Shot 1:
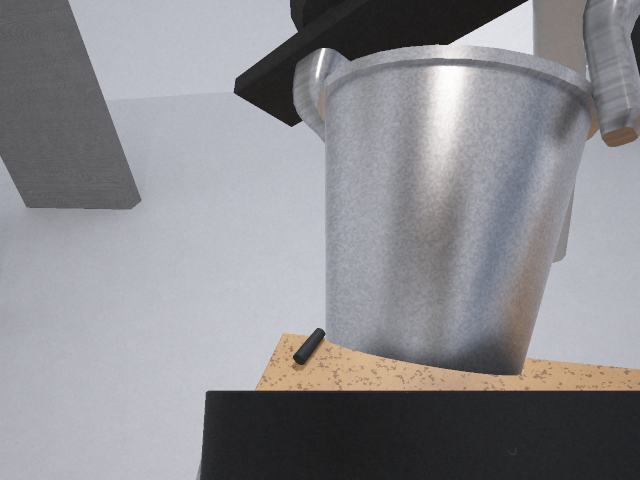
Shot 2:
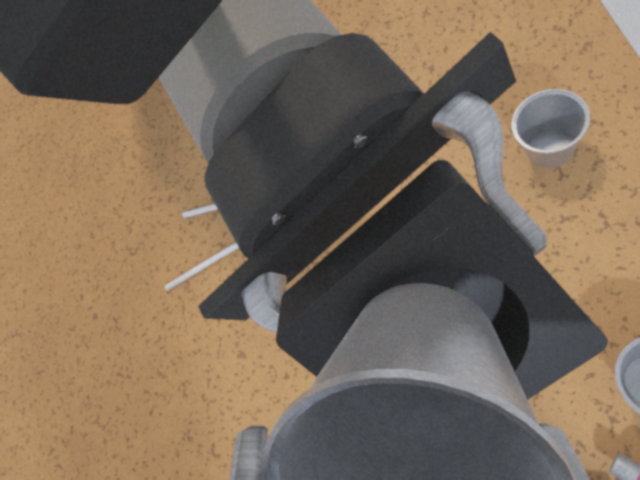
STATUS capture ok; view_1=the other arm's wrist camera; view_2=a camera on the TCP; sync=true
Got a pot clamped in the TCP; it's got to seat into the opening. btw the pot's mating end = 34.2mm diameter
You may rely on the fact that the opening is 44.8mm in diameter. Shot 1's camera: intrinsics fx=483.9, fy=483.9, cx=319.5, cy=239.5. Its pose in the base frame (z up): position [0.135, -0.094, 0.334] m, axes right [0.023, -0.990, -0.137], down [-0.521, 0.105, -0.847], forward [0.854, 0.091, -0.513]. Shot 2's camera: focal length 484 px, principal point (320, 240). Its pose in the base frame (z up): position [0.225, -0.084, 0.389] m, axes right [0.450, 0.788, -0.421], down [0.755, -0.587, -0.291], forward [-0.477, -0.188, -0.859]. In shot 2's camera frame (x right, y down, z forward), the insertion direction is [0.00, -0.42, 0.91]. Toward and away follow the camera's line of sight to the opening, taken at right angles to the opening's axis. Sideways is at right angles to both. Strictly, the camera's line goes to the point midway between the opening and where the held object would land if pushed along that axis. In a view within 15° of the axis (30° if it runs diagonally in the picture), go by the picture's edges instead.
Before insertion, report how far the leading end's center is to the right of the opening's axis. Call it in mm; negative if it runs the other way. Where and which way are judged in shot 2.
-4.7
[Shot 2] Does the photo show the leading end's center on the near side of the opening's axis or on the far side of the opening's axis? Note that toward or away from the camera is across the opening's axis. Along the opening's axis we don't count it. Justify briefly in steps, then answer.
Shot 2: leading end at (423, 345), opening at (442, 343)
Shot 1: leading end at (419, 353), opening at (404, 390)
Let g be the gap along the axis, d the offset away from shot 2's camera, and s the offset to the right in shot 2
s ≈ -4.7 mm
In shot 2 it looks -1.0 mm out along the axis: 0.63 g + 0.78 d + 0.02 s = -1.0
In shot 1 it looks 6.3 mm out along the axis: 1.0 g = 6.3
Solving: g = 6.3 mm, d = -6.2 mm
Answer: near side
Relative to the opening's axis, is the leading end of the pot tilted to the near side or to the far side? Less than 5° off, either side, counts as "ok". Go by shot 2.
far side
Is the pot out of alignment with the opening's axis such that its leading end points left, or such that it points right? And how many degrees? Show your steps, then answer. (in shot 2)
Leading end at (423, 345)
30 mm back along its center line: (415, 437)
If it were straight, that would be at (454, 444)
The difference has a component of 34.3 px left
At about 5.33 px/mm, that's 34.3 / 5.33 = 6.4 mm
Its rear end leans asin(6.4 / 30) = 12° that way, so its leading end points right
Answer: right, 12°
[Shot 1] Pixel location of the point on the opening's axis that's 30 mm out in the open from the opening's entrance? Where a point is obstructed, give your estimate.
(397, 240)
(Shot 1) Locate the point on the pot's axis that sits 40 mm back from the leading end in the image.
(446, 140)
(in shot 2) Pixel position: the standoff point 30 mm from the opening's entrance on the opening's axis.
(476, 434)
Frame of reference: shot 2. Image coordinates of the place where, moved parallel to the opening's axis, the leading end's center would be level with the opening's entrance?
(418, 330)
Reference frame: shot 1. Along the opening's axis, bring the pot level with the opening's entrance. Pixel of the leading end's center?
(421, 390)
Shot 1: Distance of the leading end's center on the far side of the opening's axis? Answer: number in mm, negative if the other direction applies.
-7.2
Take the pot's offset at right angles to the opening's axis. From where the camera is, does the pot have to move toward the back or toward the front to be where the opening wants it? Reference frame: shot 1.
back
